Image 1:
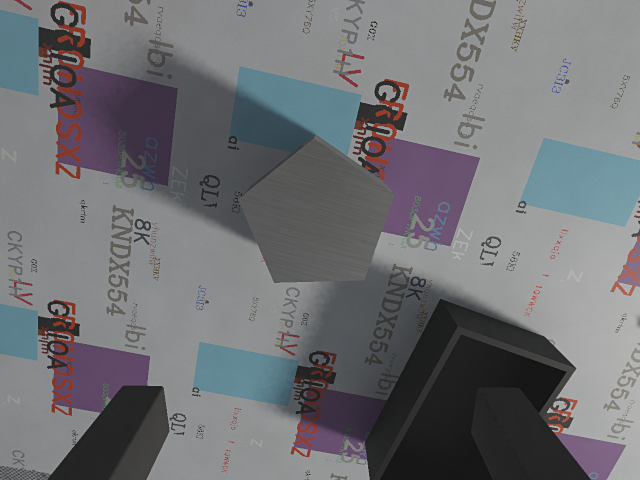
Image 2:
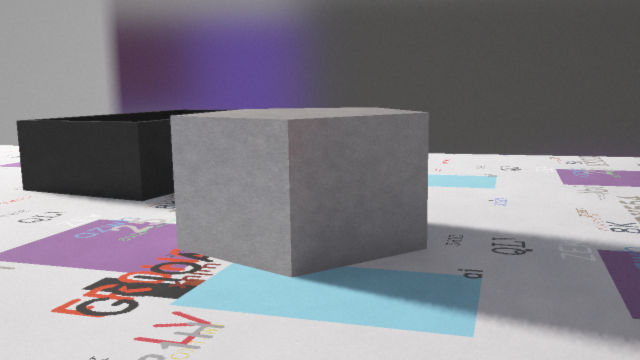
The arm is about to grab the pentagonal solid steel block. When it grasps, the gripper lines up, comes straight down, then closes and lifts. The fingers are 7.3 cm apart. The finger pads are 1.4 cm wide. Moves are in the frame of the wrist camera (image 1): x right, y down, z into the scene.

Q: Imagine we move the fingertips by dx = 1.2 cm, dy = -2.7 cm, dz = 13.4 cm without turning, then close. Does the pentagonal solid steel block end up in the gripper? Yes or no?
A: No

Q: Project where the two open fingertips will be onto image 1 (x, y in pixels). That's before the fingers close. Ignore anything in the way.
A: (278, 263) and (405, 264)

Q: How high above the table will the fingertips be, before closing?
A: 1.8 cm
